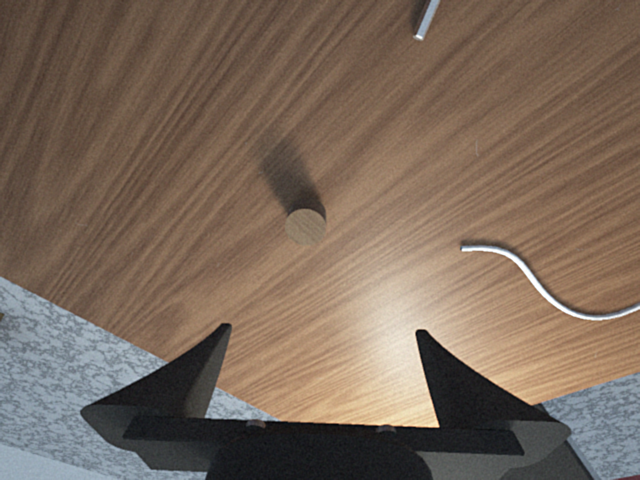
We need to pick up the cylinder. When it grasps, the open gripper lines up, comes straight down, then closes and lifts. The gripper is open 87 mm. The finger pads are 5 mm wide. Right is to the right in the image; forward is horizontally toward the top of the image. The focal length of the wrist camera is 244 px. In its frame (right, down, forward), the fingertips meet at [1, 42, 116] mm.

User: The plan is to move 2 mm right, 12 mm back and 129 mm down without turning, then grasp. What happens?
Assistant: It's held firmly, and lifts cleanly.

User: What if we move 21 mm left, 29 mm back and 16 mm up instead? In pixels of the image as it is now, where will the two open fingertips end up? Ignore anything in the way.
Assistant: [188, 391] and [368, 397]

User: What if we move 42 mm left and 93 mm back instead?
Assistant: [195, 417] and [324, 422]

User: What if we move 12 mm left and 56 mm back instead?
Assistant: [229, 389] and [376, 394]

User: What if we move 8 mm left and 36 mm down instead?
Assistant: [238, 276] and [382, 280]

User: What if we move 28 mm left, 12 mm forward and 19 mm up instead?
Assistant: [139, 343] and [362, 350]

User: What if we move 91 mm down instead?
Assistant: [270, 233] and [380, 235]

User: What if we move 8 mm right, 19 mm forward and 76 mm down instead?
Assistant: [274, 220] and [399, 222]

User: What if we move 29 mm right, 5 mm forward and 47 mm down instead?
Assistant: [301, 261] and [440, 264]
